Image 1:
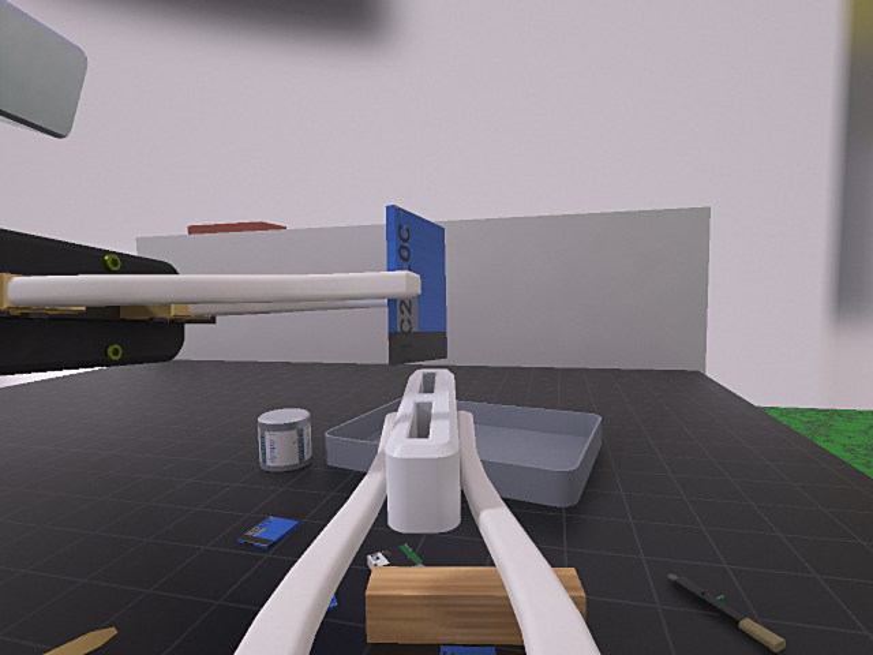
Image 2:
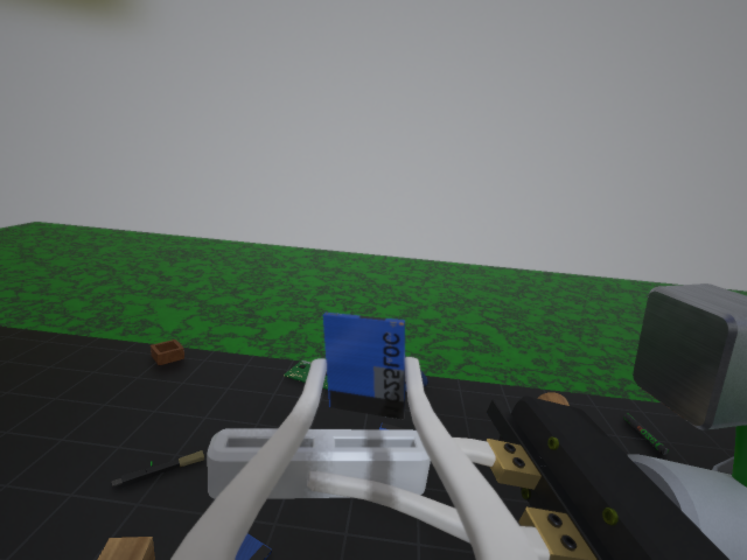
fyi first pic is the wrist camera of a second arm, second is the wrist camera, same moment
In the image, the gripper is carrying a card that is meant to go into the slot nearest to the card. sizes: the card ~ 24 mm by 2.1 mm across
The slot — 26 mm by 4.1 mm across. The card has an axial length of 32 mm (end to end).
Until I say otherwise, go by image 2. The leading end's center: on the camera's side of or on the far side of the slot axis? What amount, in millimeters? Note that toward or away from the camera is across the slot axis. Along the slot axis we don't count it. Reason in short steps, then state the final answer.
Image 2: leading end at [366, 411], slot at [375, 442]
Image 1: leading end at [421, 361], slot at [421, 416]
Let g be the gap along the axis, d the offset away from image 2's camera, and s the offset to the right in image 2
s ≈ -4.0 mm
In image 2 it looks 8.2 mm out along the axis: 0.78 g + 0.63 d + 0.01 s = 8.2
In image 1 it looks 0.2 mm across the axis (right is positive): 0.96 d - 0.26 s = 0.2
Solving: g = 11.3 mm, d = -0.9 mm
Answer: 0.9 mm to the camera's side
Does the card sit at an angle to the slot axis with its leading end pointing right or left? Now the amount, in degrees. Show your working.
Leading end at [366, 411]
30 mm back along its center line: [363, 323]
If it were straight, that would be at [377, 323]
The difference has a component of 13.9 px left
At about 3.48 px/mm, that's 13.9 / 3.48 = 4.0 mm
Its rear end leans asin(4.0 / 30) = 8° that way, so its leading end points right
Answer: 8° right
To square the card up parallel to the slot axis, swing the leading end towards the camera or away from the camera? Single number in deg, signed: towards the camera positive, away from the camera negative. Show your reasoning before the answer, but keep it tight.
If it were straight, the card would be seen about 54° from end-on
It's seen about 53° from end-on
Its rear end leans 54 - 53 = 1° towards the camera, so its leading end points away from the camera
Answer: 1
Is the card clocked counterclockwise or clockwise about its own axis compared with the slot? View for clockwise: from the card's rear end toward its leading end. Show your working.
Across its leading end, its midline runs from [330, 405] to [404, 418]
Matched to the slot, that would run from [327, 415] to [404, 408]
So it's rolled about 24° clockwise
Answer: Clockwise
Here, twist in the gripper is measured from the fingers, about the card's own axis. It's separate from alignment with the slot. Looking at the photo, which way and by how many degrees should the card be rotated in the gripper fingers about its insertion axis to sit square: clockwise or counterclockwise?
counterclockwise, 16°
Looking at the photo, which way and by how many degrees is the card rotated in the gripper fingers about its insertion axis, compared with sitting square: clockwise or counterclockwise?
clockwise, 16°
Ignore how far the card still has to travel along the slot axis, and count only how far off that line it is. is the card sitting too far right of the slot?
no
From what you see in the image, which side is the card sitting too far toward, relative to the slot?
The left
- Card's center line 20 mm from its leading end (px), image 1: [419, 271]
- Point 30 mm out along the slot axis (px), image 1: [417, 277]
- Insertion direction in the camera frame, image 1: [0.03, 0.99, 0.12]
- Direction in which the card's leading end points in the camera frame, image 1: [0.02, 1.00, -0.01]
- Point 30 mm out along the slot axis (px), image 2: [386, 358]
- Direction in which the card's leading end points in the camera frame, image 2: [0.03, 0.95, 0.32]
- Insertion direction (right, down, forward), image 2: [-0.11, 0.95, 0.30]
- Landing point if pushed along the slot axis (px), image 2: [362, 442]
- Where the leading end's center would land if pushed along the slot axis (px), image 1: [422, 411]
